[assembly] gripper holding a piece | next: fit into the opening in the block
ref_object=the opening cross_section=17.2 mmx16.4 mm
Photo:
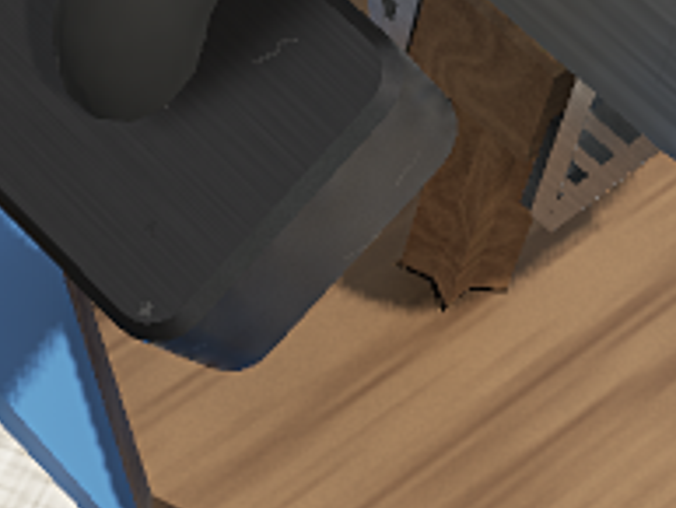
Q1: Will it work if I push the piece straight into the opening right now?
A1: No. Swing the piece's rear end 3° left, pivoting on its leading end. Roll it 3° clockwise, as seen from its rear end. Move the piece 1 mm away from the camera. Then guide it straight in.
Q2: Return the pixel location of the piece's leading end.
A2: (455, 262)
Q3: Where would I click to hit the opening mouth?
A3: (454, 262)
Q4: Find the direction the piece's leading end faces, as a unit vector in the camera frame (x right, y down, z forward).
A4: [-0.19, 0.58, 0.79]
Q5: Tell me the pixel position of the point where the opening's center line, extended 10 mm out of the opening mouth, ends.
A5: (463, 224)
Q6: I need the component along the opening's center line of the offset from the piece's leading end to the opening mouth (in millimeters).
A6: 1
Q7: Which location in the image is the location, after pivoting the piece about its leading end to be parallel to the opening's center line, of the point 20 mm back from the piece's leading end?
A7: (475, 182)
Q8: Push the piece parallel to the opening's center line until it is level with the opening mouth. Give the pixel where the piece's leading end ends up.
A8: (454, 267)
